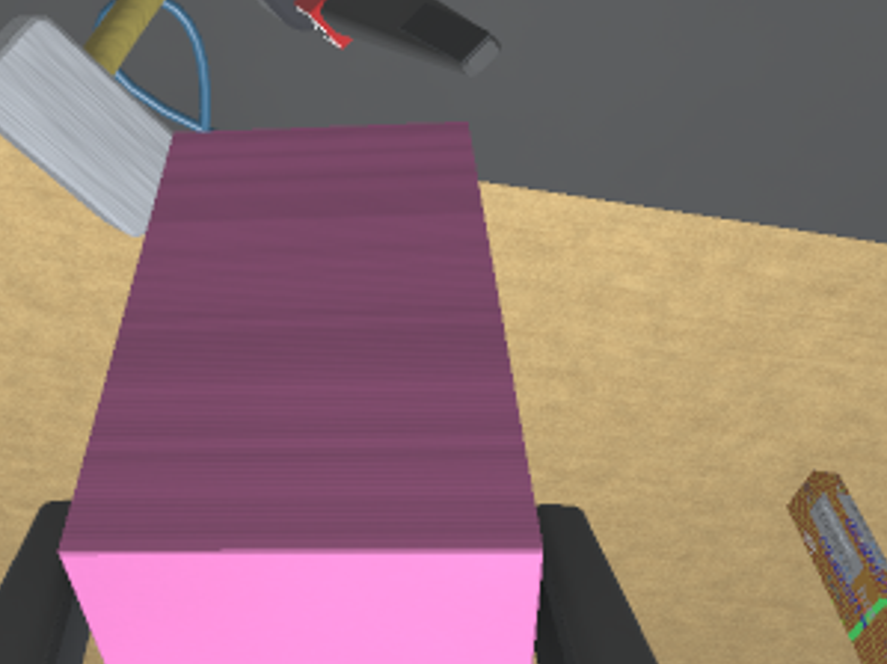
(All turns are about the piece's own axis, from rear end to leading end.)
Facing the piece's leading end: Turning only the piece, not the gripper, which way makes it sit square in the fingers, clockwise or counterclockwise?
Counterclockwise
